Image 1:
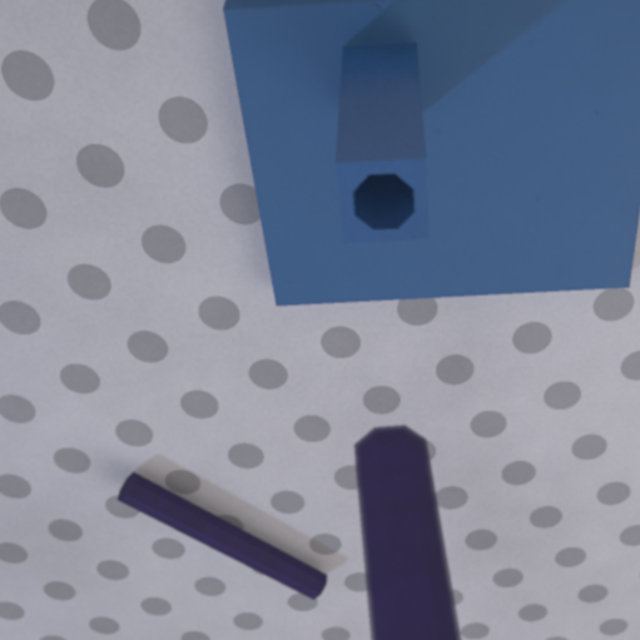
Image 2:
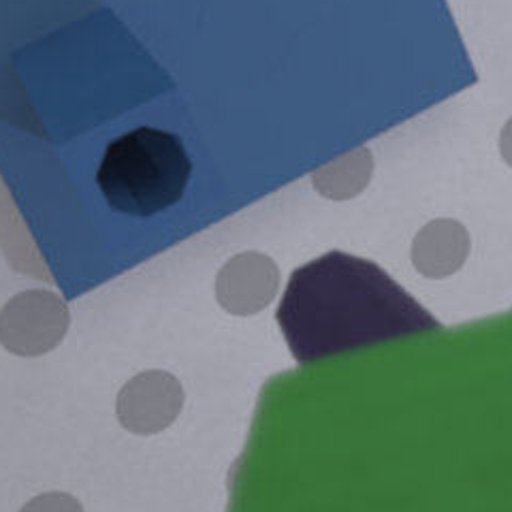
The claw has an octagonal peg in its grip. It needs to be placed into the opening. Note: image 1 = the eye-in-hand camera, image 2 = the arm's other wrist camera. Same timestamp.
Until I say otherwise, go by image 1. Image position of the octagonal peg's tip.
[390, 452]
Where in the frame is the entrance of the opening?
[383, 202]
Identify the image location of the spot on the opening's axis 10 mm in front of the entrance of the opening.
[384, 241]
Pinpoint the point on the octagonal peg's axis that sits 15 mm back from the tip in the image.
[404, 559]
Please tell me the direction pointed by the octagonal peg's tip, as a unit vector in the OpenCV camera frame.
[-0.11, -0.70, 0.71]
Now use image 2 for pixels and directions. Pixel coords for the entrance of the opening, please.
[144, 171]
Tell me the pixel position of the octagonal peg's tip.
[333, 308]
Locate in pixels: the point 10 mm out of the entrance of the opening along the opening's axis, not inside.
[165, 204]
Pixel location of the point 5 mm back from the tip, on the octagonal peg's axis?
[353, 330]
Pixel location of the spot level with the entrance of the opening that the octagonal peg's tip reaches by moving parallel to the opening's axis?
[199, 142]
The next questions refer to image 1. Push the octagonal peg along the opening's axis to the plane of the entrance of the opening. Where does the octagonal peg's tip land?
[387, 238]
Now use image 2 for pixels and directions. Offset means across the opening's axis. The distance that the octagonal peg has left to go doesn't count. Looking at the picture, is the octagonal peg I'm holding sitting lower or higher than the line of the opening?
higher
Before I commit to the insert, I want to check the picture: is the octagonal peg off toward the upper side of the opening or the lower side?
It's off toward the upper side in the picture.
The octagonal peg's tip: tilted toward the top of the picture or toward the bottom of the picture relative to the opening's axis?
down
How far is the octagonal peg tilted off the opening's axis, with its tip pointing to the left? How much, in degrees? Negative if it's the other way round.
-2
